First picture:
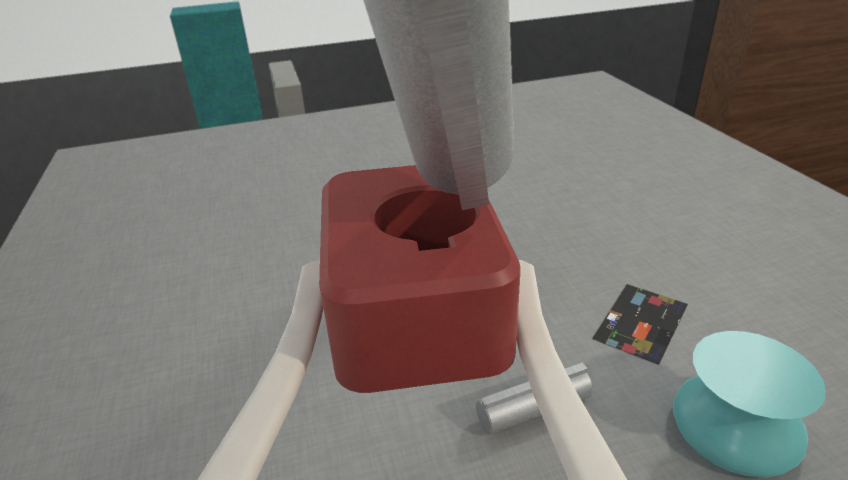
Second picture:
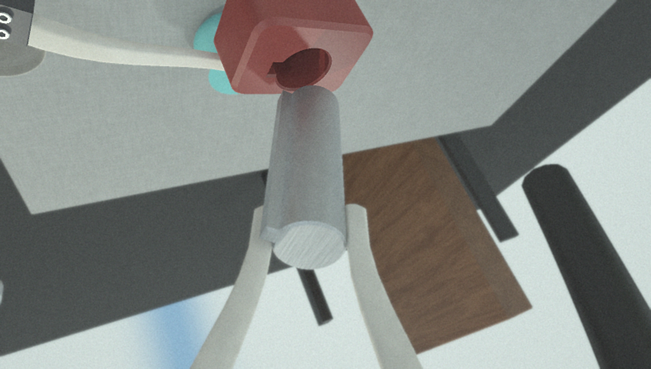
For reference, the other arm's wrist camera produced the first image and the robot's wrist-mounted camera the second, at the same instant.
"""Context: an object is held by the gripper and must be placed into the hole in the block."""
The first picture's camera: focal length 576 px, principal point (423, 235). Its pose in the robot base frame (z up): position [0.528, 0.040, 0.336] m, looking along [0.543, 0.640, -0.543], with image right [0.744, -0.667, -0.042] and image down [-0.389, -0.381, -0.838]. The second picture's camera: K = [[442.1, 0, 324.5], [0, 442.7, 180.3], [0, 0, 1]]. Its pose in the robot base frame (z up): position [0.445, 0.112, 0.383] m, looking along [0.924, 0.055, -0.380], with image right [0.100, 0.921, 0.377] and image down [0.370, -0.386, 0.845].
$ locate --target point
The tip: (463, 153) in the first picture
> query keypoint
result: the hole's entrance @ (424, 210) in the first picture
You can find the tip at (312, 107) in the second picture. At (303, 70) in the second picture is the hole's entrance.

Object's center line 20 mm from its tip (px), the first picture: (454, 100)
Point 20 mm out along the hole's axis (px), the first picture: (421, 134)
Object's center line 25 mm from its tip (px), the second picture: (312, 140)
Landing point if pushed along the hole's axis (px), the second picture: (303, 86)
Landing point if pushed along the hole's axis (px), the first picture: (464, 197)
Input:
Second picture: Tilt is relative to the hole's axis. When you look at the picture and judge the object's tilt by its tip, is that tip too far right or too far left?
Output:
The tip is too far right.
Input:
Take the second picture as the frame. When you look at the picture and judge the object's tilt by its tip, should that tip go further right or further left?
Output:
The tip should go further left.
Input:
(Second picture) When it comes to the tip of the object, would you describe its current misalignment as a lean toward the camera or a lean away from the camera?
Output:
Away
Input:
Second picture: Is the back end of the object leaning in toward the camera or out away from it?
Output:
toward
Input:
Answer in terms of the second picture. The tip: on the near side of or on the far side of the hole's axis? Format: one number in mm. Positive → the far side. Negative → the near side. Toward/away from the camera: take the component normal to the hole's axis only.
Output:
11.1
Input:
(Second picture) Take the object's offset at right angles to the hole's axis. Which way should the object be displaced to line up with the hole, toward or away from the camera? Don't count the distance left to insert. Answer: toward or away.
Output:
toward
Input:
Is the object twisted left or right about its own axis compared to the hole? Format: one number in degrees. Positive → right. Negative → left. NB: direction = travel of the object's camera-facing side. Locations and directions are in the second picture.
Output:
3
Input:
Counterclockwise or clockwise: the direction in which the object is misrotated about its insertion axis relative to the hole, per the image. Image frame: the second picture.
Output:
clockwise
